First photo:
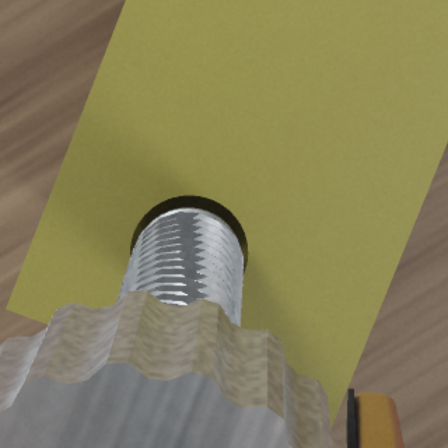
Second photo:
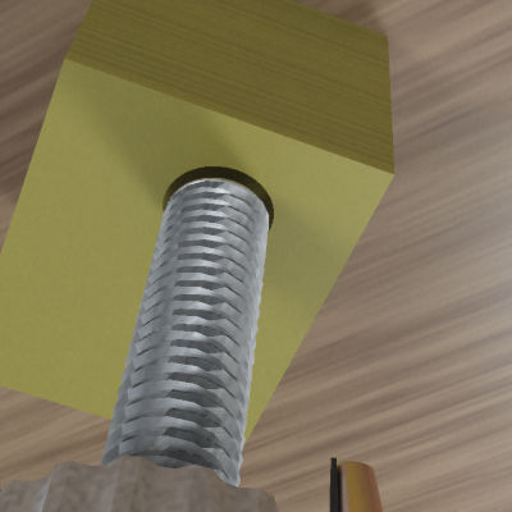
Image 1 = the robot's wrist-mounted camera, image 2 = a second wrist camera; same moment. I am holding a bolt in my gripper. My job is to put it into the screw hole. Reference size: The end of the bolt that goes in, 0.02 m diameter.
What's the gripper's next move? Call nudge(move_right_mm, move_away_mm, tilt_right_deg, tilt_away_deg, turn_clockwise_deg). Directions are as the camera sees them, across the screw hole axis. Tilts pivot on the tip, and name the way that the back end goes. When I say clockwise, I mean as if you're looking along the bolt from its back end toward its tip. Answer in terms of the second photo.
nudge(0.0, 0.4, 0, 0, 0)
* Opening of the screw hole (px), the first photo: (189, 253)
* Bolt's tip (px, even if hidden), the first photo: (188, 259)
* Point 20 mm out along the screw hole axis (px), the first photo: (180, 298)
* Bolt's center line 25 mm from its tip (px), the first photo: (176, 320)
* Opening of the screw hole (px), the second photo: (218, 211)
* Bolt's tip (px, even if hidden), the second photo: (216, 216)
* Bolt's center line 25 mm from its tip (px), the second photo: (199, 314)
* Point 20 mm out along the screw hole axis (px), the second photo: (204, 286)
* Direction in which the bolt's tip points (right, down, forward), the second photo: [0.05, -0.48, 0.87]
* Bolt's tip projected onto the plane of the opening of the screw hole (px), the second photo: (218, 209)
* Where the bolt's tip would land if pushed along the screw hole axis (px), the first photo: (189, 255)

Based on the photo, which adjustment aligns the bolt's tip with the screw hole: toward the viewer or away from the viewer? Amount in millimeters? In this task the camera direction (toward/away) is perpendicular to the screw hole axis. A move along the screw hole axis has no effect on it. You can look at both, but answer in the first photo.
0 mm
